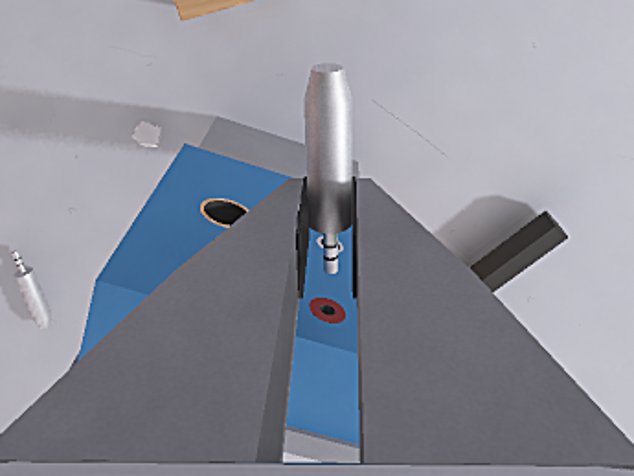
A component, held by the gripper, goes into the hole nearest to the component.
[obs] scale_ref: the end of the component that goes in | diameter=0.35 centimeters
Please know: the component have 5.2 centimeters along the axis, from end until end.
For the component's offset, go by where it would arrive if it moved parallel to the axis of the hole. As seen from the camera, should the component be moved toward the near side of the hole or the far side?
near

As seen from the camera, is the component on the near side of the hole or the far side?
far

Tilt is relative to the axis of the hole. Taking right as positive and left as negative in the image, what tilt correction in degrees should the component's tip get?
-18.7°

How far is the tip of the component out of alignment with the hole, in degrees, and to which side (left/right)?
18.7 degrees, right

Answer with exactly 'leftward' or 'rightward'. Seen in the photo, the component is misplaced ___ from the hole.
leftward

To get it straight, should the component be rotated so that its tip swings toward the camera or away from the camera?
Toward the camera

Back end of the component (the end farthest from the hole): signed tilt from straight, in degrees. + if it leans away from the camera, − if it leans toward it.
-6.2°

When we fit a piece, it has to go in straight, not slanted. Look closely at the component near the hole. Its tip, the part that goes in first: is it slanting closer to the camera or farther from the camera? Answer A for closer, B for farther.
B
